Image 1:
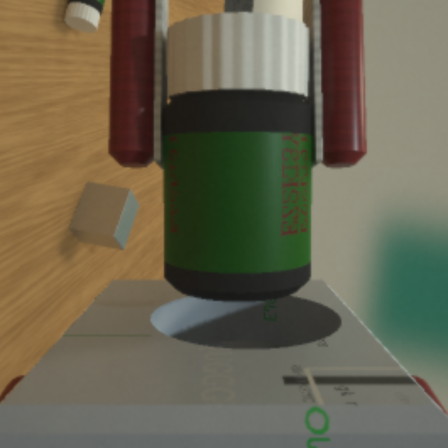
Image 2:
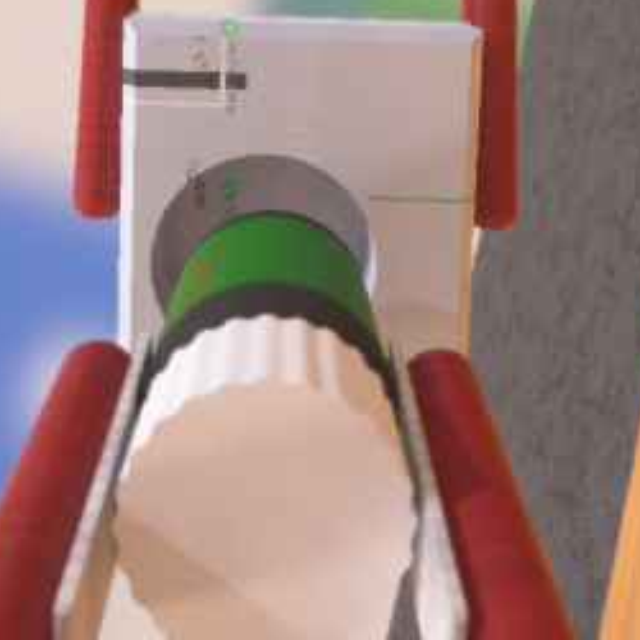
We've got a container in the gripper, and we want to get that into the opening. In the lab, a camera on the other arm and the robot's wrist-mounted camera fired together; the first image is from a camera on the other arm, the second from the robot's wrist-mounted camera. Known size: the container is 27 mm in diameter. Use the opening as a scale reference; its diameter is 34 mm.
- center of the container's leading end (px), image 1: (236, 285)
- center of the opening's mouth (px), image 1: (245, 315)
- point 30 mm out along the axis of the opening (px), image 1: (245, 149)
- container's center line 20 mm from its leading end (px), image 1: (237, 177)
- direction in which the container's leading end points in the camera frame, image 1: [0.00, 1.00, 0.04]
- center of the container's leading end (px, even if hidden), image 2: (271, 297)
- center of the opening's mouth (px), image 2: (263, 265)
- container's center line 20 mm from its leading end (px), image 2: (269, 367)
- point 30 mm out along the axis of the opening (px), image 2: (257, 366)
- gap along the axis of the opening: 4.8 mm
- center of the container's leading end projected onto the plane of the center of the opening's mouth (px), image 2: (272, 284)
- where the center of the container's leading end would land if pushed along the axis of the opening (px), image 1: (236, 310)
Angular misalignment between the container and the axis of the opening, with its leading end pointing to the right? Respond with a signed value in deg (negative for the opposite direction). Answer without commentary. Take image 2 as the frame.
0.0
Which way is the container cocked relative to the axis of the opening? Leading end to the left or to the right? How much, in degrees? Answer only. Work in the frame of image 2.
0.0 degrees
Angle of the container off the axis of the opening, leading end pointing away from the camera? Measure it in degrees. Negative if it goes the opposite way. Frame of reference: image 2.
0.1
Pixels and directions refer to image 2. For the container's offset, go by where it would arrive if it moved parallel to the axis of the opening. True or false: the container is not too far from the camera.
False
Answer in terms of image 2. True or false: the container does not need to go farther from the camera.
True
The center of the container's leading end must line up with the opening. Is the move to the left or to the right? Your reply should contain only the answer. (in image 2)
left
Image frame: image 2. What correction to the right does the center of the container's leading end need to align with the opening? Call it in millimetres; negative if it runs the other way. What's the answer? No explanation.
-1.4
